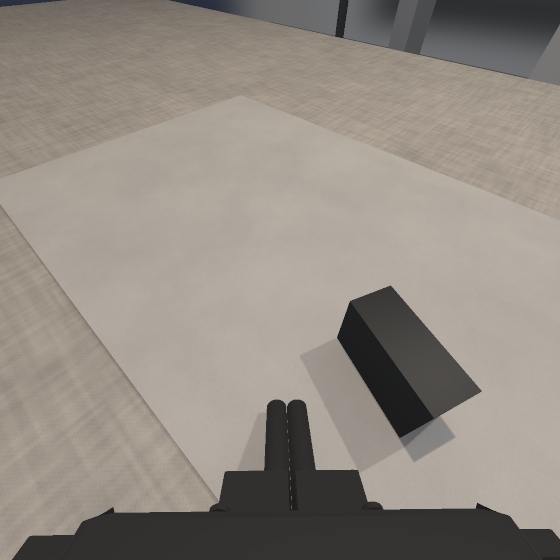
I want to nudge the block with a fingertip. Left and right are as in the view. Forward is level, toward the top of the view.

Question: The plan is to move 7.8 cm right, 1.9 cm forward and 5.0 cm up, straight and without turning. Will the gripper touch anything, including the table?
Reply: Yes.
